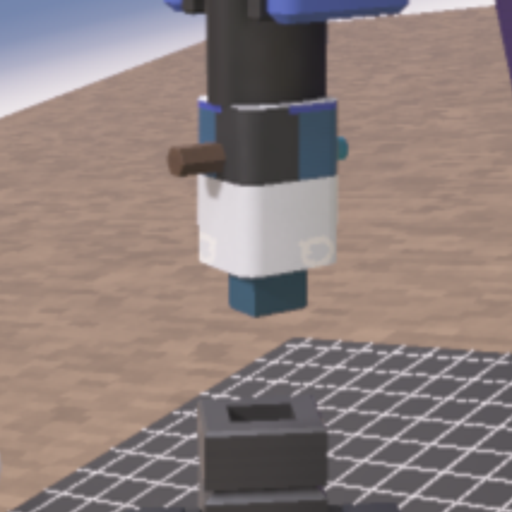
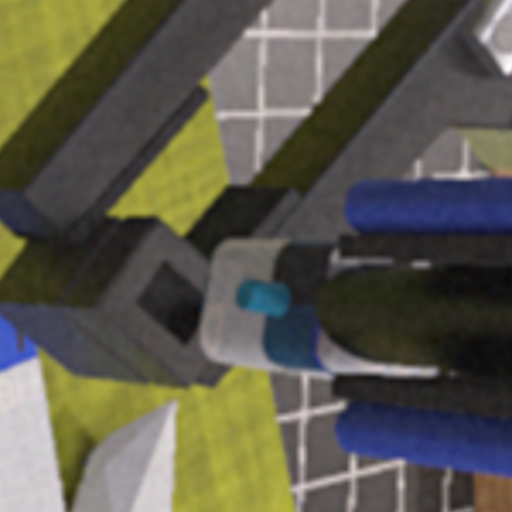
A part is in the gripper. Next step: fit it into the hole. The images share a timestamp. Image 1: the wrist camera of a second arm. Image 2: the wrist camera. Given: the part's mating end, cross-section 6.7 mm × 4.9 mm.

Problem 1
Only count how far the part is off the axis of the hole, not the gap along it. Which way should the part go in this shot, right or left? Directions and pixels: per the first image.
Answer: It should go left.
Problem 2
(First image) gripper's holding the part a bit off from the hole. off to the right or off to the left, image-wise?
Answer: to the right
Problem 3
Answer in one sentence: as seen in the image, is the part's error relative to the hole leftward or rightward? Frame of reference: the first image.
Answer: Its error is rightward.
